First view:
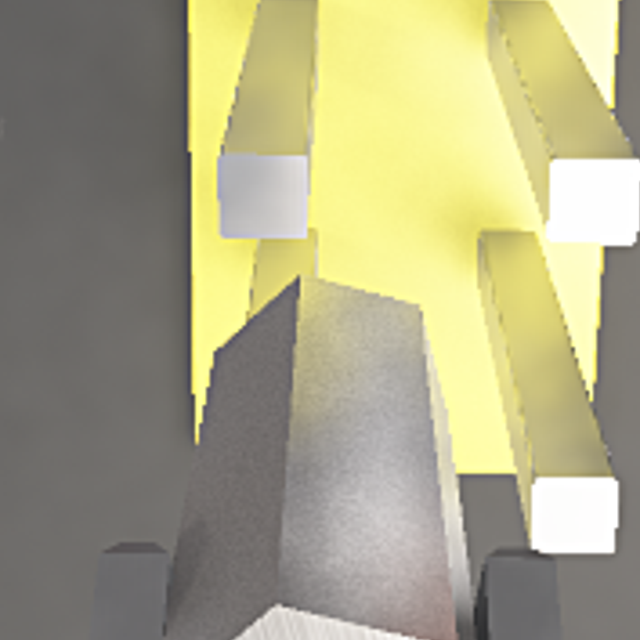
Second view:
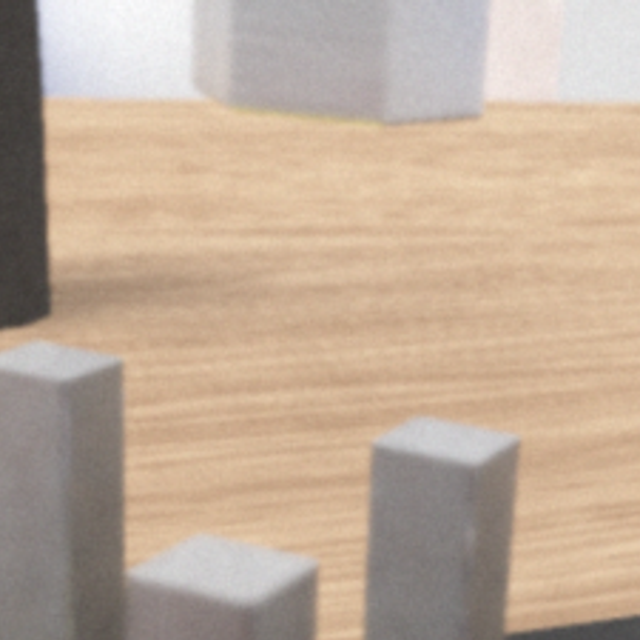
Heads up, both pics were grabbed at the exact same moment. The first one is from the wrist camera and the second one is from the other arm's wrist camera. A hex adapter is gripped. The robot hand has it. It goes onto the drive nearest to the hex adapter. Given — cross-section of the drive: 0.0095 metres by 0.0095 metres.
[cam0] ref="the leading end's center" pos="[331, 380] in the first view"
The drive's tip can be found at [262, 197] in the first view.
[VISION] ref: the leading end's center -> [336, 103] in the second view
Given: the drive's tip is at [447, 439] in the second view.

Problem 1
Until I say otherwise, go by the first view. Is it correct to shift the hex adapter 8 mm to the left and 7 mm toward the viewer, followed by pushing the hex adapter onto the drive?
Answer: No. Turn the hex adapter 15 degrees clockwise, as seen from its tail end. Then make that move, and push it straight on.
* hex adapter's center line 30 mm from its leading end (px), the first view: [326, 593]
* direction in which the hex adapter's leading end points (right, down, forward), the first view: [0.00, -0.26, 0.96]
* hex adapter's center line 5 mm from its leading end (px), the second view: [339, 31]
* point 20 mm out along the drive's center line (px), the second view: [462, 188]
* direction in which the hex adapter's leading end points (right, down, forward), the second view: [-0.08, 0.91, 0.41]
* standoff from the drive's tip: 26 mm
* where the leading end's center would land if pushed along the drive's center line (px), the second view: [324, 446]
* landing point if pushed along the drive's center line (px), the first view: [334, 260]
